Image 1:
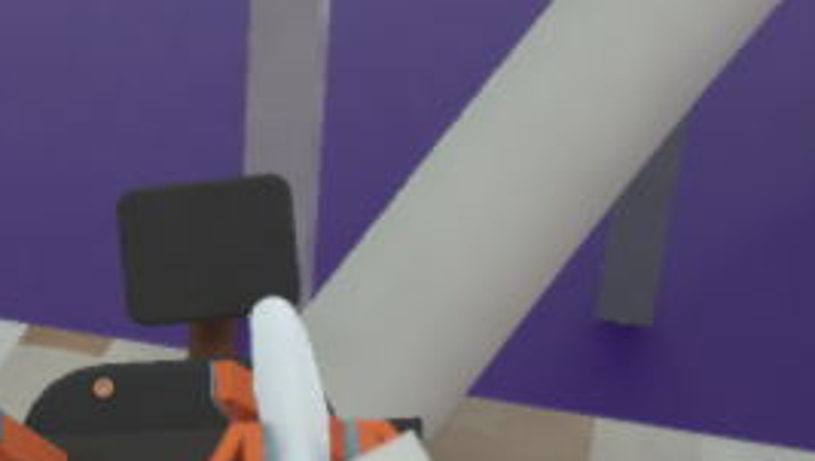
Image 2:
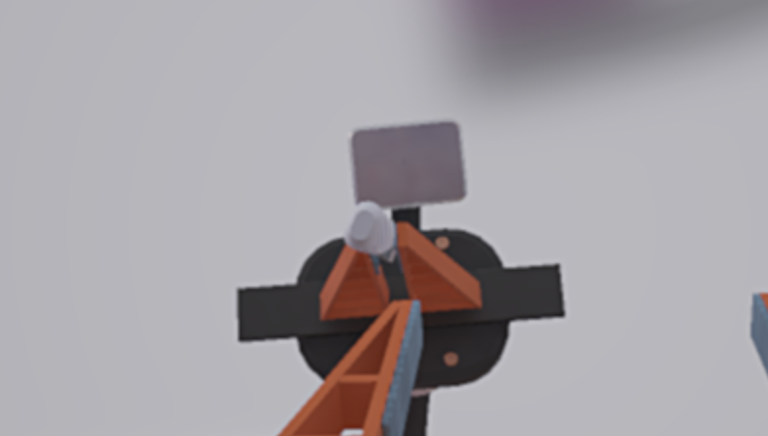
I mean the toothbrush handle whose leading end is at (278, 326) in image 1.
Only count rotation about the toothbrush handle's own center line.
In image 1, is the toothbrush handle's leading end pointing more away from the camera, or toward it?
away

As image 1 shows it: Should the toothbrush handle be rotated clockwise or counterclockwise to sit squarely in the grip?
clockwise

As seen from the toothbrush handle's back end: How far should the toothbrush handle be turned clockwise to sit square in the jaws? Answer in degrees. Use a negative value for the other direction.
28

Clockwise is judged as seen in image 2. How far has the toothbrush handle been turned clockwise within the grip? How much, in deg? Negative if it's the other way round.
28
